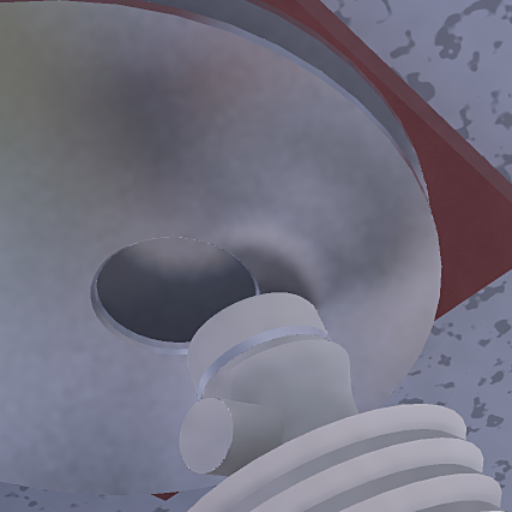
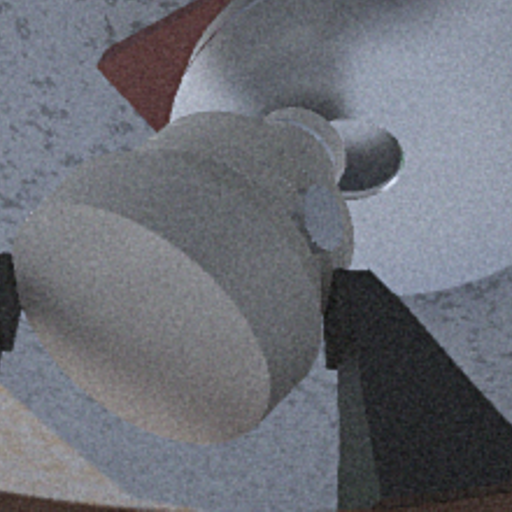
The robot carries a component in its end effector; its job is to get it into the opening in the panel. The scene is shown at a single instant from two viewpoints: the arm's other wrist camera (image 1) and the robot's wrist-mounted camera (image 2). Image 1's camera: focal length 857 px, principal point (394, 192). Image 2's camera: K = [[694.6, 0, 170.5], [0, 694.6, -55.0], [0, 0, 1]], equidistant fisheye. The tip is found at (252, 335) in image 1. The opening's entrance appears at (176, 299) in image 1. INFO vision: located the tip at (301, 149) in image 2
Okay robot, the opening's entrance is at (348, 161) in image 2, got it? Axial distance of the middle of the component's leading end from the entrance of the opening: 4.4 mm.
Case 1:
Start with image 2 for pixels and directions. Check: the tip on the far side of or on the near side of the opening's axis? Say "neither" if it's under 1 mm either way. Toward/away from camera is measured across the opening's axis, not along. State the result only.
Near side

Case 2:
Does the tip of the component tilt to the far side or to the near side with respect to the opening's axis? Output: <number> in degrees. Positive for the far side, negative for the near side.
12

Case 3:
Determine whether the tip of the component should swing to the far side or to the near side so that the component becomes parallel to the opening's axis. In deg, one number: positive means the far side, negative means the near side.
-12

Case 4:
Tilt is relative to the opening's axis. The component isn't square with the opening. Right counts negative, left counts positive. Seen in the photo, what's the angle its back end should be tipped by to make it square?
-18°

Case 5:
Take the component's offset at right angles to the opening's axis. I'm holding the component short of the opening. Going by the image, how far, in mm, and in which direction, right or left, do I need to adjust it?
12.1 mm, right

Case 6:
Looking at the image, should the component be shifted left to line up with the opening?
No

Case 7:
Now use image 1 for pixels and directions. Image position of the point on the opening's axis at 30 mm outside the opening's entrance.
(159, 444)

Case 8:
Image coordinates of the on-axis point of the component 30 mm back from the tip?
(315, 486)

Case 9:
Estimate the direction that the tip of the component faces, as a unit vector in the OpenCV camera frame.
[-0.43, -0.69, 0.58]

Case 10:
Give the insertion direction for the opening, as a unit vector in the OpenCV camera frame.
[-0.11, -0.62, 0.78]

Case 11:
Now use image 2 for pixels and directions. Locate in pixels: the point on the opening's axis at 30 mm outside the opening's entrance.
(340, 252)

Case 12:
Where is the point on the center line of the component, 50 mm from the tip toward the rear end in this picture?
(197, 265)

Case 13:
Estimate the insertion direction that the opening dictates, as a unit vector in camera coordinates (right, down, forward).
[0.25, -0.44, 0.86]

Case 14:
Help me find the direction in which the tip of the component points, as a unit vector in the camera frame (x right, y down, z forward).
[0.54, -0.21, 0.81]

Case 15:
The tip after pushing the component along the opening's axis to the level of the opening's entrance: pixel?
(303, 138)

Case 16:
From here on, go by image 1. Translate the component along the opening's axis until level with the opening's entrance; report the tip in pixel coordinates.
(252, 317)
